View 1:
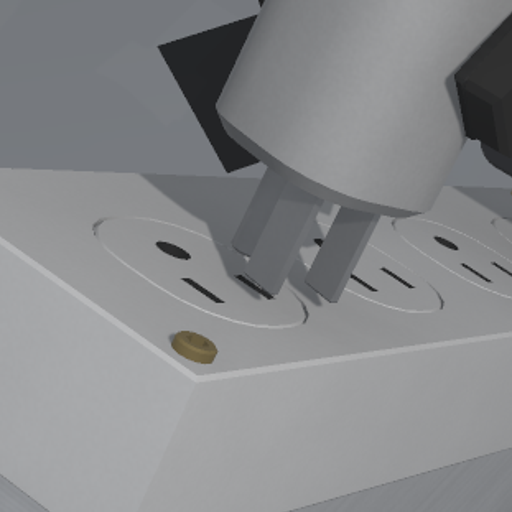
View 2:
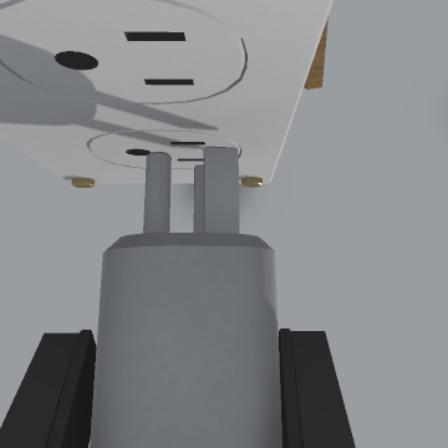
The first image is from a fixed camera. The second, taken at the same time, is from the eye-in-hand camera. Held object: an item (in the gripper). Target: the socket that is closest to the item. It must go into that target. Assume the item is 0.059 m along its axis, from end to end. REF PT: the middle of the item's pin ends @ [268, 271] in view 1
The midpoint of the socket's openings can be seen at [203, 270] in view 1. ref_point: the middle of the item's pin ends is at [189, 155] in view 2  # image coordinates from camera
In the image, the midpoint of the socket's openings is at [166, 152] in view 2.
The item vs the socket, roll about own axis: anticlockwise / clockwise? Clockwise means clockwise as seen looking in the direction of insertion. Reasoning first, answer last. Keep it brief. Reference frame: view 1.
Across its tip, its midline runs from [235, 244] to [303, 300]
Matched to the socket, that would run from [227, 243] to [310, 300]
So it's rolled about 12° clockwise
So: clockwise
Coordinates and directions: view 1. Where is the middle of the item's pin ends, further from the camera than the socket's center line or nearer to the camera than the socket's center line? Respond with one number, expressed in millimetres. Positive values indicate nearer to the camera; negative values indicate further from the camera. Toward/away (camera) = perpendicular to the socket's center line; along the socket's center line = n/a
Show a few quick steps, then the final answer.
View 1: tip at [268, 271], socket at [203, 270]
View 2: tip at [189, 155], socket at [166, 152]
Let g be the gap along the axis, d the offset away from view 1's camera, and s the offset to the right in view 1
s ≈ 8.5 mm
In view 1 it looks 3.8 mm out along the axis: 0.95 g + 0.31 d - 0.01 s = 3.8
In view 2 it looks 4.5 mm across the axis (right is positive): -0.62 d + 0.78 s = 4.5
Solving: g = 3.0 mm, d = 3.4 mm
So: -3.4
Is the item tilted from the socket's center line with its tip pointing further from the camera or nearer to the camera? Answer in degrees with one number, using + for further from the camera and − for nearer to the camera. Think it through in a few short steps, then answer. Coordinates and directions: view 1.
If it were straight, the item would be seen about 73° from end-on
It's seen about 73° from end-on
Its tail end leans 73 - 73 = 0°
So: 0
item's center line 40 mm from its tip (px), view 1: [388, 28]
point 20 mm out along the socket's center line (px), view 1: [258, 148]
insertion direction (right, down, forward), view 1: [-0.46, 0.85, 0.27]
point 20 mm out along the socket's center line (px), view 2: [162, 247]
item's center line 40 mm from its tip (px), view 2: [186, 378]
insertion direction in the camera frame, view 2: [-0.01, -0.96, 0.28]
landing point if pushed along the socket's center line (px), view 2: [189, 142]
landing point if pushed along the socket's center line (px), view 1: [260, 288]
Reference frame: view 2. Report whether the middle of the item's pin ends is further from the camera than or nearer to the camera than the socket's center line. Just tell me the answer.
nearer
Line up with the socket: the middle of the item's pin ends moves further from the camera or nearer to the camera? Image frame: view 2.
further
